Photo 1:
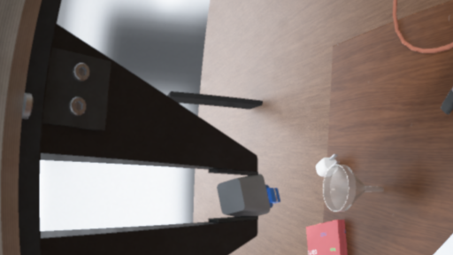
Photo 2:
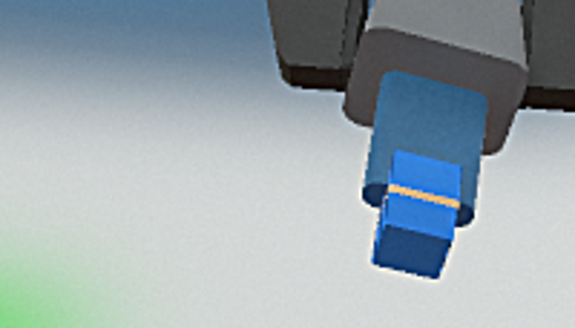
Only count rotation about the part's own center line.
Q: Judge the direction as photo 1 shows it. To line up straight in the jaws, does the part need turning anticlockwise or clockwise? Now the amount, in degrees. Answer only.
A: clockwise, 14°
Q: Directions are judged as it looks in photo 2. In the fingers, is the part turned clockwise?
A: yes
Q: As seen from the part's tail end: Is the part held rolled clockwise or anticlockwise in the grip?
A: anticlockwise
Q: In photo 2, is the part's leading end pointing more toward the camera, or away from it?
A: toward
